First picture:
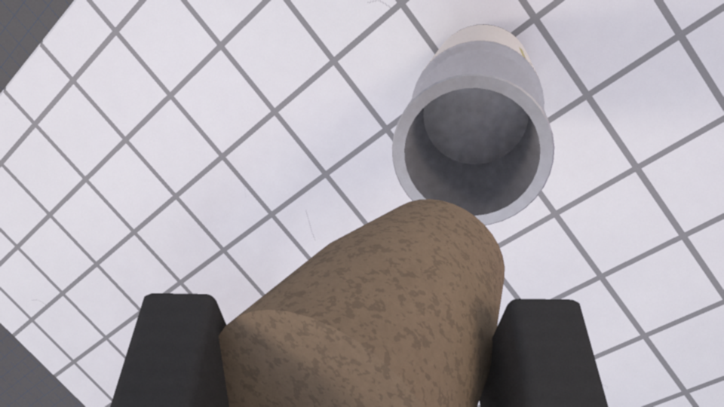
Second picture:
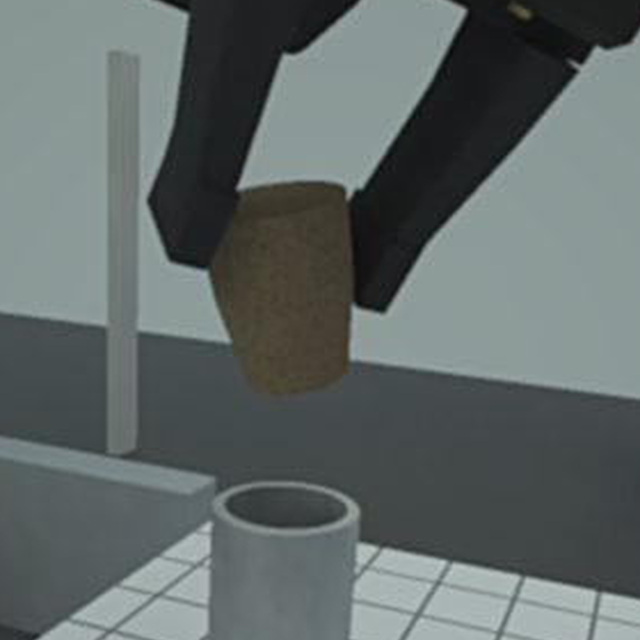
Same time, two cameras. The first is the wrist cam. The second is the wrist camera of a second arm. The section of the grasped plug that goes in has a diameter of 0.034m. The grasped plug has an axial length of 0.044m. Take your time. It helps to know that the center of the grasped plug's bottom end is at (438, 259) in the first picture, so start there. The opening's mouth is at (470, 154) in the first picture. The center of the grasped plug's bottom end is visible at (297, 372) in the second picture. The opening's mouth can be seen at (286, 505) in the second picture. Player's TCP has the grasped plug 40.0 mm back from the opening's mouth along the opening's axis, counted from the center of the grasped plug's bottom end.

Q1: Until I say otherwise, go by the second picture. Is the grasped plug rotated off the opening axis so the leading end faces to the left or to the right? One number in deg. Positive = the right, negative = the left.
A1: 11

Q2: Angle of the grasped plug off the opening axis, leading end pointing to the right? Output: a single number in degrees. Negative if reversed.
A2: 11

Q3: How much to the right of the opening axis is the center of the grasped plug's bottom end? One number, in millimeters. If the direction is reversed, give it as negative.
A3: 1

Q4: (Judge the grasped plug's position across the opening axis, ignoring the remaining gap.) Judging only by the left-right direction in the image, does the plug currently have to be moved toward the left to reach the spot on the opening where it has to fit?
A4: Yes

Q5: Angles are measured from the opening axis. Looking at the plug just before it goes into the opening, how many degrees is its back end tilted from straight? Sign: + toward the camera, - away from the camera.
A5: +11°

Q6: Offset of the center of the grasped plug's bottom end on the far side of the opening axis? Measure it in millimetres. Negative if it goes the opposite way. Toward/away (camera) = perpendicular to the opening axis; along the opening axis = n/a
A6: -10
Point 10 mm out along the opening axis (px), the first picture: (468, 167)
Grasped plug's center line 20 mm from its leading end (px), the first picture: (395, 319)
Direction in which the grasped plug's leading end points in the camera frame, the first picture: [0.47, -0.41, 0.78]
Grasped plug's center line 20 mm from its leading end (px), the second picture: (285, 297)
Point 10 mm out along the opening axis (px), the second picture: (288, 471)
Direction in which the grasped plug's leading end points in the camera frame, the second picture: [0.13, 0.88, 0.45]
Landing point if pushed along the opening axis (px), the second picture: (289, 519)
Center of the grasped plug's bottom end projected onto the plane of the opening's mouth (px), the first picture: (451, 187)
